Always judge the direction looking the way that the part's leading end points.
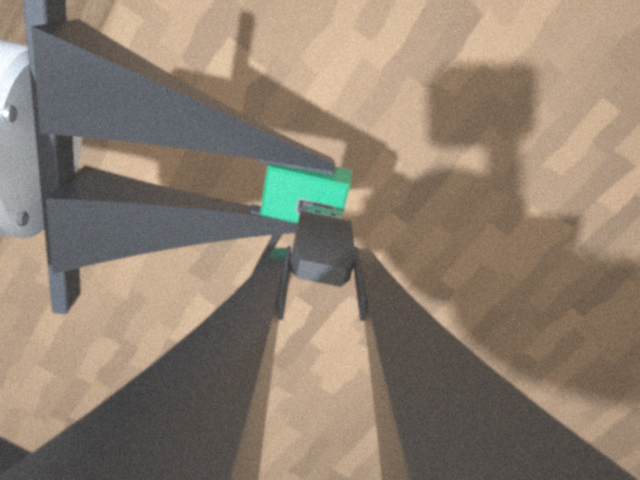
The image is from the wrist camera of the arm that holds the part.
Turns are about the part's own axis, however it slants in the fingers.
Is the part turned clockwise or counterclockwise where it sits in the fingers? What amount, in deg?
Clockwise, 11°
